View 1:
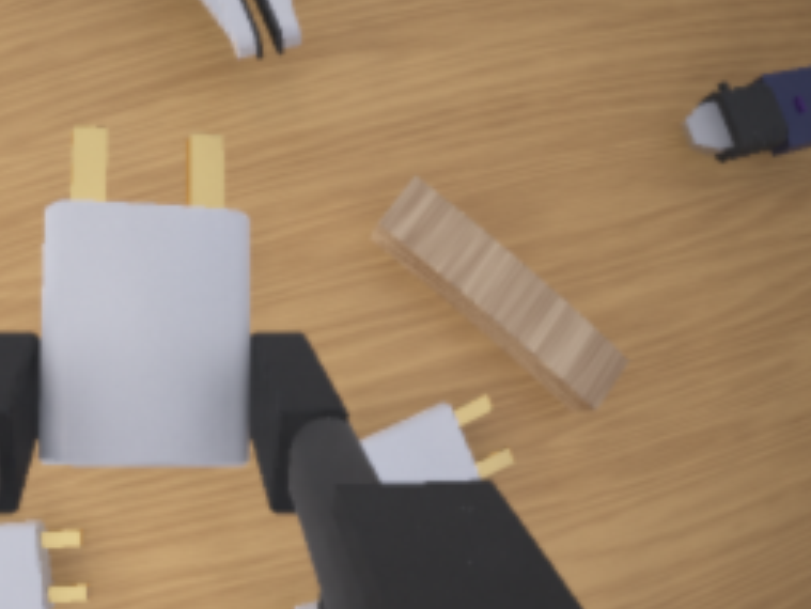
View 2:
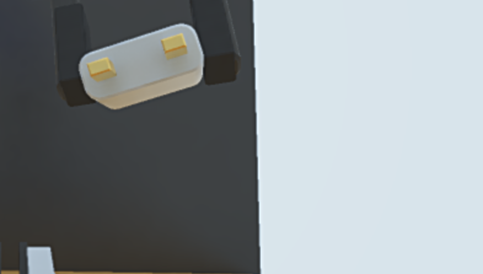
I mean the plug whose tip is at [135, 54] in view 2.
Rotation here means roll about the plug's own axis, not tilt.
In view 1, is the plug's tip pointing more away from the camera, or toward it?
Away
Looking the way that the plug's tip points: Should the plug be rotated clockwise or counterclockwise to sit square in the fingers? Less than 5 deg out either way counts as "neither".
Counterclockwise
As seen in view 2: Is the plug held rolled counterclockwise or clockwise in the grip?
Counterclockwise
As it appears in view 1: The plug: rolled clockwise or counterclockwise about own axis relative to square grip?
Clockwise
